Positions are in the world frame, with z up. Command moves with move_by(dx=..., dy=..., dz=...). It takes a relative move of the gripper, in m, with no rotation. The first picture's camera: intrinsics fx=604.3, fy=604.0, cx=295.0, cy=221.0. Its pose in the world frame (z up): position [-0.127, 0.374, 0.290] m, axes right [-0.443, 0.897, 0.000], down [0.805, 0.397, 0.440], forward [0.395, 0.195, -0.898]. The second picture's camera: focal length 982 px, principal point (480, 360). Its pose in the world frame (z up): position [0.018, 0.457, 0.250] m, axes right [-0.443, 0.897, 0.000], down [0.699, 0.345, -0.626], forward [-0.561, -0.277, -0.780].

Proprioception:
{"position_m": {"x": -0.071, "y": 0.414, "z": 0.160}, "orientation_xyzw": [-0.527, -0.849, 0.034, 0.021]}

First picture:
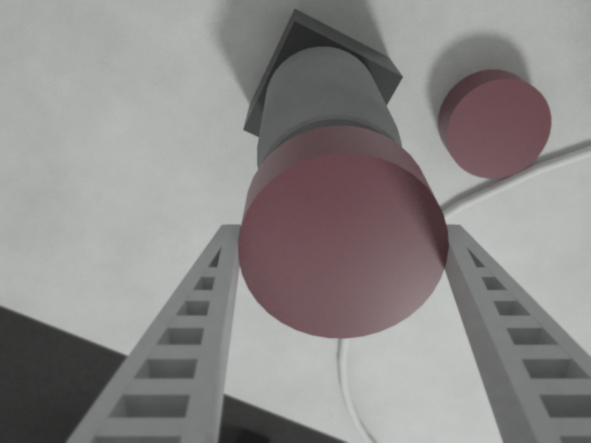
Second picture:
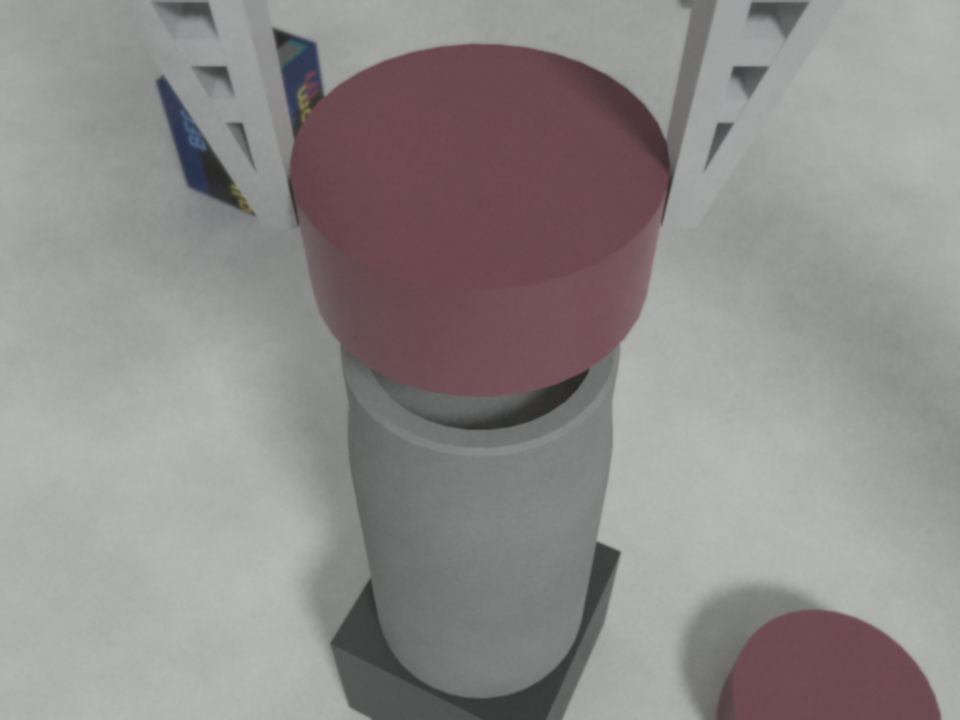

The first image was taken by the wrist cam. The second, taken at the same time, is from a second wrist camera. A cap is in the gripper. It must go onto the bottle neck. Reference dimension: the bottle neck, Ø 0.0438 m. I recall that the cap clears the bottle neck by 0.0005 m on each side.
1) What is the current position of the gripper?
{"x": -0.071, "y": 0.414, "z": 0.160}
